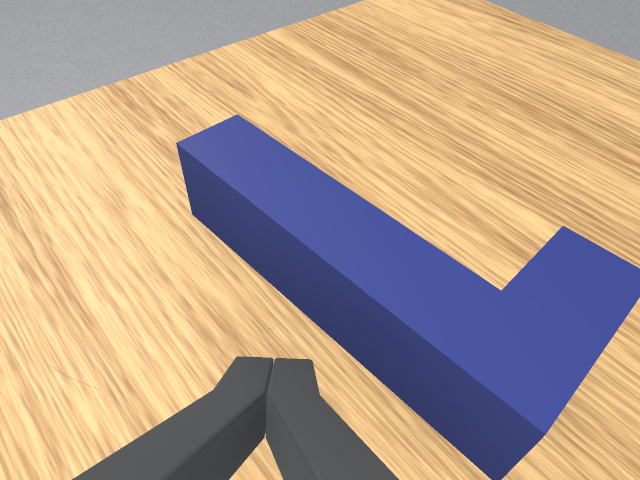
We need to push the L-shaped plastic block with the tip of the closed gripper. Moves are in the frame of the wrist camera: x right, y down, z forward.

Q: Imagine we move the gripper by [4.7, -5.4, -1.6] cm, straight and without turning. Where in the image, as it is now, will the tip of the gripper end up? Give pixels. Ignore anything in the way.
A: [473, 164]

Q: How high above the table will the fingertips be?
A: 6.0 cm

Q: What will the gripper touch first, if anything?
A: The L-shaped plastic block

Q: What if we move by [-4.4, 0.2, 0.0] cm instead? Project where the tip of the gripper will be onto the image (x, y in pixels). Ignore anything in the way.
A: [105, 385]

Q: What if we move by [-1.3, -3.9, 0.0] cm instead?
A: [222, 230]
